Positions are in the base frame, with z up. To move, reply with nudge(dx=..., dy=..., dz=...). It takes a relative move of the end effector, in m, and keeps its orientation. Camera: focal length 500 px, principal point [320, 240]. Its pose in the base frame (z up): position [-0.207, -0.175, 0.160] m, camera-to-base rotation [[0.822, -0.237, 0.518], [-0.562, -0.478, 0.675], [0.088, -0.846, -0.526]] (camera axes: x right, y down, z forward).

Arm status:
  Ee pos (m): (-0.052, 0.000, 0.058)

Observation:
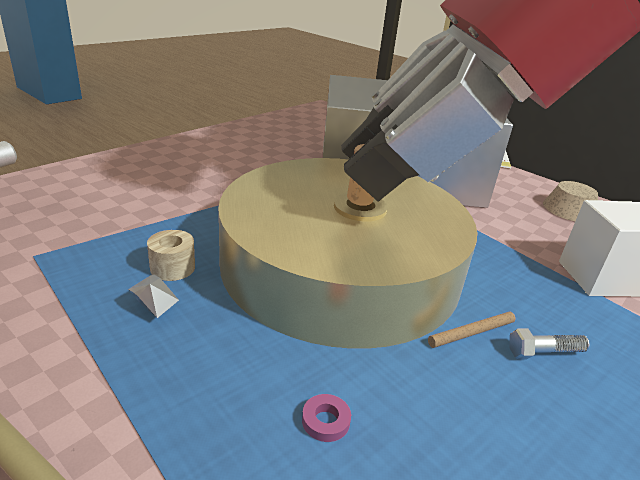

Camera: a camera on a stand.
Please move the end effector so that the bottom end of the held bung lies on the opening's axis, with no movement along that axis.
nudge(dx=0.001, dy=0.000, dz=0.000)
